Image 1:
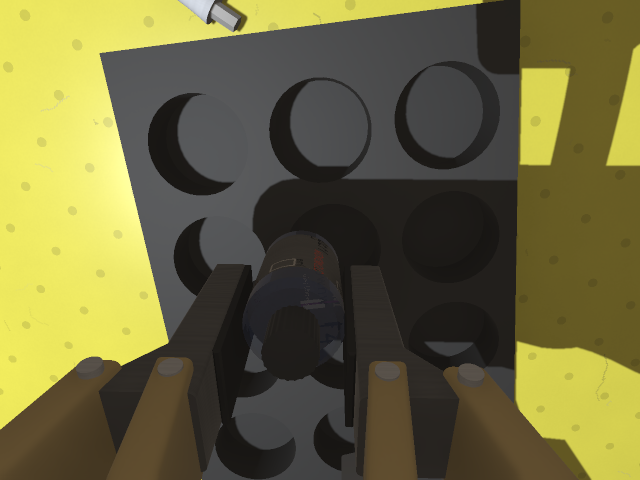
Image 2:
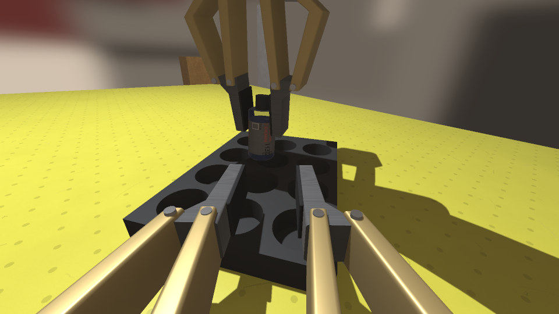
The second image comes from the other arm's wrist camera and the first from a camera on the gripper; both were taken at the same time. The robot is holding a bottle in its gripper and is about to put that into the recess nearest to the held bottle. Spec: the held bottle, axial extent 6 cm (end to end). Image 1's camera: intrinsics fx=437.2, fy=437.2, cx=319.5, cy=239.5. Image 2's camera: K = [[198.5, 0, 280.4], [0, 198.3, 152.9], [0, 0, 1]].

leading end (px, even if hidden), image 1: (301, 264)
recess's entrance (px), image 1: (333, 250)
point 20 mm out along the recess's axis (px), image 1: (333, 270)
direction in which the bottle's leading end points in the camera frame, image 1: [0.00, -0.28, 0.96]
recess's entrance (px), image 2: (273, 159)
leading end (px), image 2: (261, 155)
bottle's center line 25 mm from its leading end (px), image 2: (261, 132)
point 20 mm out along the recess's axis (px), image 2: (273, 141)
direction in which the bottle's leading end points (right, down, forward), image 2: [-0.06, 0.90, 0.42]
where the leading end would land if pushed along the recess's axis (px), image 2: (261, 159)
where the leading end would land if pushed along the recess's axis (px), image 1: (302, 260)

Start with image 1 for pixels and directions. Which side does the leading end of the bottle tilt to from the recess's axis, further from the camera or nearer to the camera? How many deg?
1.1° further

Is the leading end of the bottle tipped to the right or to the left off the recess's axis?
left

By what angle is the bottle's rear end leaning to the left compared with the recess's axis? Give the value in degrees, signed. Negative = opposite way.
-1.6

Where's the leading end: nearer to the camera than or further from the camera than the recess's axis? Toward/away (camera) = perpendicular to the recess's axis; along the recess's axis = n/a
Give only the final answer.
further

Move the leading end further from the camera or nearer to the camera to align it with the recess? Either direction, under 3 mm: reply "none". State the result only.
nearer

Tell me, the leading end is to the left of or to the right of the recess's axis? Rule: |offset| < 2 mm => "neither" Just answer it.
left

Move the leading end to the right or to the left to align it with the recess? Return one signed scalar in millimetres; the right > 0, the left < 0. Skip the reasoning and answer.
+10.7

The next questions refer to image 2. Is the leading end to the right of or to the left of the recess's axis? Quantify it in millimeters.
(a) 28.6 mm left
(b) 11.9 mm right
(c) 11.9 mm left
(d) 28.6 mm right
c

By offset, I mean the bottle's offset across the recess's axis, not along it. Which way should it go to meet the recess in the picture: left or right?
Right
